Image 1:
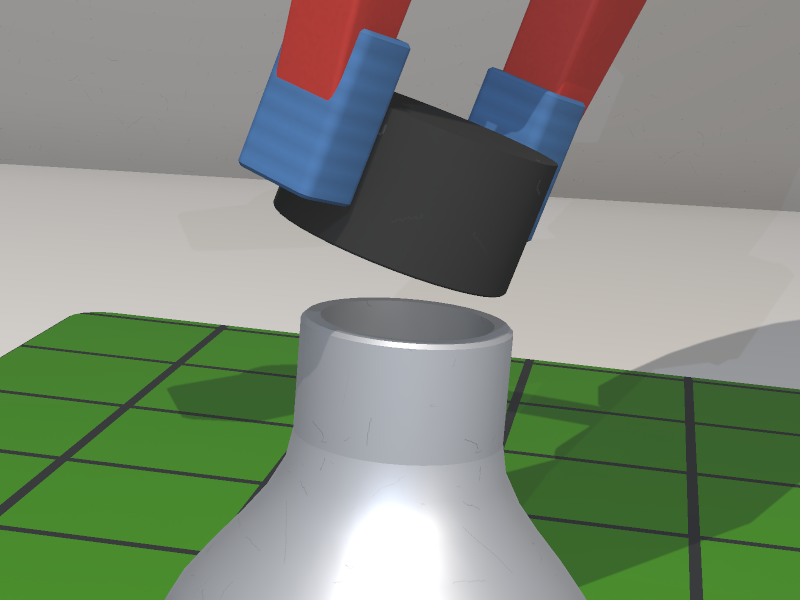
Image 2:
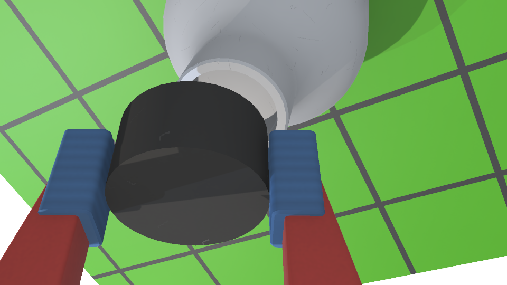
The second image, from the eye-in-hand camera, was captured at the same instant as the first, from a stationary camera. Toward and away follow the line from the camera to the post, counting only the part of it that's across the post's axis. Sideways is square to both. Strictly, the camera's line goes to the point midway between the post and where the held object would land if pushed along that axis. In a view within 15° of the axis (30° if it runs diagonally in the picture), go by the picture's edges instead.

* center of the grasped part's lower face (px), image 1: (389, 248)
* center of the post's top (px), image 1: (407, 319)
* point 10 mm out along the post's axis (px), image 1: (413, 251)
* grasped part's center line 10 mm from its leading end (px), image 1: (415, 181)
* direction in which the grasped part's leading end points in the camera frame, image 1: [-0.36, 0.91, 0.18]
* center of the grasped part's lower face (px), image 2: (194, 135)
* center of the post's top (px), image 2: (228, 114)
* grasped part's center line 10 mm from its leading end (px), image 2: (191, 167)
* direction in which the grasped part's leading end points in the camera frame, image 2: [0.00, -0.73, 0.68]
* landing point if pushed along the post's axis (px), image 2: (206, 112)
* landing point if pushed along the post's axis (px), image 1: (383, 324)
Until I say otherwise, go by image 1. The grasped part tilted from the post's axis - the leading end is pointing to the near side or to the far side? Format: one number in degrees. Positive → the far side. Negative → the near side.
-1
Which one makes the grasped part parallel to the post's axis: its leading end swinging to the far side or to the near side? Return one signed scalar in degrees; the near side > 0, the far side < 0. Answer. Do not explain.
-1
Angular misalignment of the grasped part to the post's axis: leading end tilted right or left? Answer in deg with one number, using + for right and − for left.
-17
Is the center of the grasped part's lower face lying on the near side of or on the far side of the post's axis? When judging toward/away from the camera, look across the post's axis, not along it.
near side
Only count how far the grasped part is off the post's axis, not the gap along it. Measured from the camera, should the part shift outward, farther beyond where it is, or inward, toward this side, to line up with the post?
Outward
